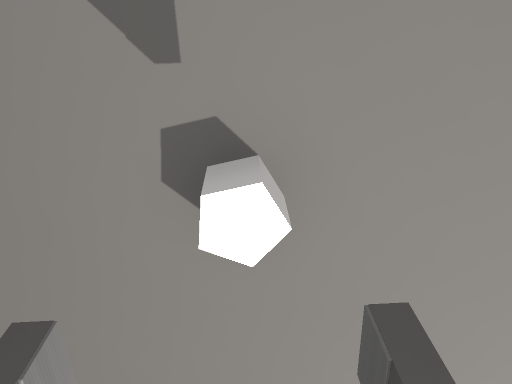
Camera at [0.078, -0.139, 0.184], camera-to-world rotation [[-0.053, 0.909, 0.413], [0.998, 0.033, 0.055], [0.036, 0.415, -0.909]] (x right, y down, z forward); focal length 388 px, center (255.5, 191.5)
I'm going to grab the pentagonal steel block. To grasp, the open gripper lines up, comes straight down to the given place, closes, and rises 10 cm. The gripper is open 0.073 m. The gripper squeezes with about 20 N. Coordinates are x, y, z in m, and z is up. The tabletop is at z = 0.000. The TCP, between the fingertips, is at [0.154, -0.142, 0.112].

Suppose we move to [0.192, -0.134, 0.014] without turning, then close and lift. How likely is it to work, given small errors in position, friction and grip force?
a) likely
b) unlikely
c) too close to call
b

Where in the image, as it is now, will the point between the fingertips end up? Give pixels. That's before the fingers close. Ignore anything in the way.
[241, 256]

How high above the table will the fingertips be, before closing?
0.014 m
